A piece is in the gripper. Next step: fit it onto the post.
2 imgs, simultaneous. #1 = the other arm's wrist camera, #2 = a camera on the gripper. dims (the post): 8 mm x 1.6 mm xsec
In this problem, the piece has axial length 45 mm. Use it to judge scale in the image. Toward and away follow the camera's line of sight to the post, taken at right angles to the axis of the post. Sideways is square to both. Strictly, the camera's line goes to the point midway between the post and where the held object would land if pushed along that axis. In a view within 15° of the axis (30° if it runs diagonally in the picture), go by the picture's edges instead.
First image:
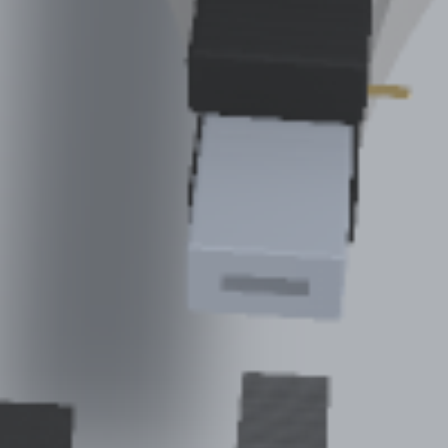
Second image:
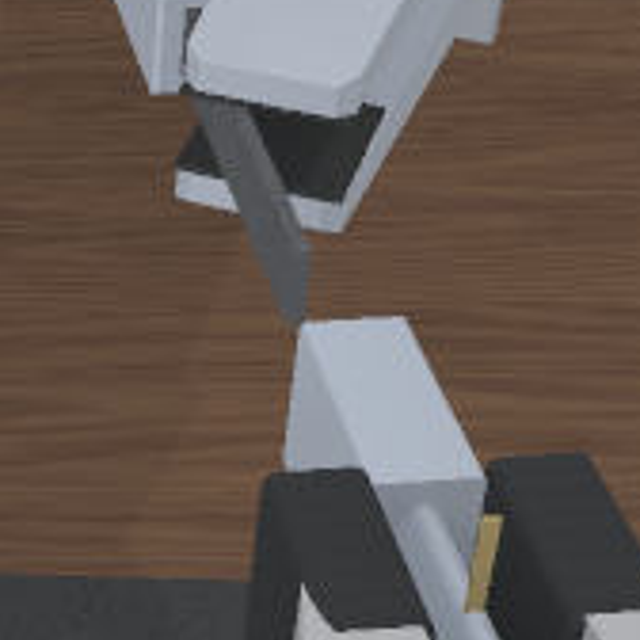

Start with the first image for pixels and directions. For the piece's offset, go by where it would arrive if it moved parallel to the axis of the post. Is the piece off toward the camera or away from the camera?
toward the camera
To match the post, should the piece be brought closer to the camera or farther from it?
Farther
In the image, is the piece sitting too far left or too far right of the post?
Left
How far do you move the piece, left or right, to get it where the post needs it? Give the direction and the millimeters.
3 mm right
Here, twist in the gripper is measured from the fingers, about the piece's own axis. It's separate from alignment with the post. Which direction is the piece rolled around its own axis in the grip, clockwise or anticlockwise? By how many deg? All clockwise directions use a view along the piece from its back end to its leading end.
0 degrees
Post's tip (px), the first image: x=286, y=380
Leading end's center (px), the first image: x=265, y=285
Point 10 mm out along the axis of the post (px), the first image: x=291, y=304
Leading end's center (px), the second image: x=342, y=390
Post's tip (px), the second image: x=299, y=288
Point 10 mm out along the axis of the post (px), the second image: x=329, y=356
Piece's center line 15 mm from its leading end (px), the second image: x=394, y=507
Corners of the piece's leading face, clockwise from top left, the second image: x=299, y=320, x=405, y=314, x=383, y=456, x=281, y=462
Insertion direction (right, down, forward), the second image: [-0.07, -0.55, 0.83]
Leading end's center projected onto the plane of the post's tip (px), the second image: x=308, y=312
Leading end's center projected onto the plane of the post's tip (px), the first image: x=257, y=370
